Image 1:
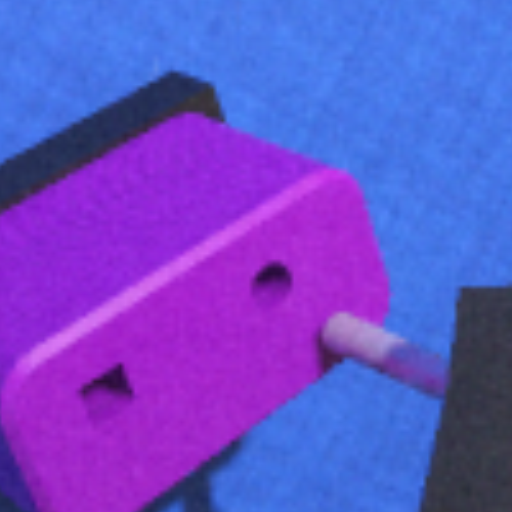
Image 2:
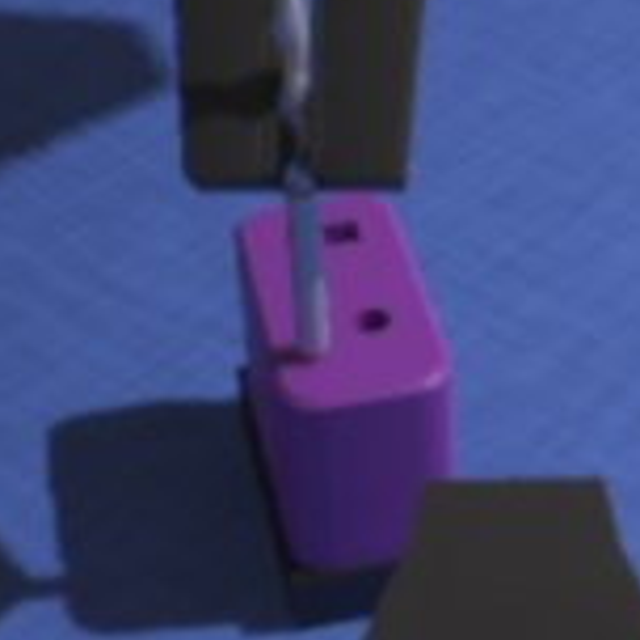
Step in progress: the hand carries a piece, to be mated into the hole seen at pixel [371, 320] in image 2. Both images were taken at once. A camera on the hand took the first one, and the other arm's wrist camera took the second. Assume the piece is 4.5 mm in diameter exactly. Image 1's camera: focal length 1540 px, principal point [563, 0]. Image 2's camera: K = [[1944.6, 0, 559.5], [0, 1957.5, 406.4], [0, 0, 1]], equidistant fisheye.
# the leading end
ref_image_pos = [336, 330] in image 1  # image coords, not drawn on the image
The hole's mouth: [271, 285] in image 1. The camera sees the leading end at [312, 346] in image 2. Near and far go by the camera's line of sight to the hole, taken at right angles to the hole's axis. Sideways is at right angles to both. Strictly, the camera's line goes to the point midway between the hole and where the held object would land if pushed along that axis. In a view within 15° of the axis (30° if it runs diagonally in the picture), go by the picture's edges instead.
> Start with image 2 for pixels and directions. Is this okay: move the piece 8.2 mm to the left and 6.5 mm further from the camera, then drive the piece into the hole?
No. That move goes the wrong way. Swing the piece's rear end 2.3° further from the camera, pivoting on its leading end. Shift the piece 8.2 mm to the right and 6.5 mm further from the camera. Then guide it straight in.
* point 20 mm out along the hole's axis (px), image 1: [383, 342]
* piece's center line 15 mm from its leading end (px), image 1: [423, 370]
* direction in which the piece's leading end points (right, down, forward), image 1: [-0.73, -0.15, 0.67]
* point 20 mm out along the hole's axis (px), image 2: [365, 200]
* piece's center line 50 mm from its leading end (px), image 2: [288, 28]
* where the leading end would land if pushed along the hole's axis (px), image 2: [313, 354]
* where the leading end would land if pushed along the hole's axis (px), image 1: [329, 326]
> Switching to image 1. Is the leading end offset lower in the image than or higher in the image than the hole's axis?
lower
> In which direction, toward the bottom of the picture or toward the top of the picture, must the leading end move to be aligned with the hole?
up
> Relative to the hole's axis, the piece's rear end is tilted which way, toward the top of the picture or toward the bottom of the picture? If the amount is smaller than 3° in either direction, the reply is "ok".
ok
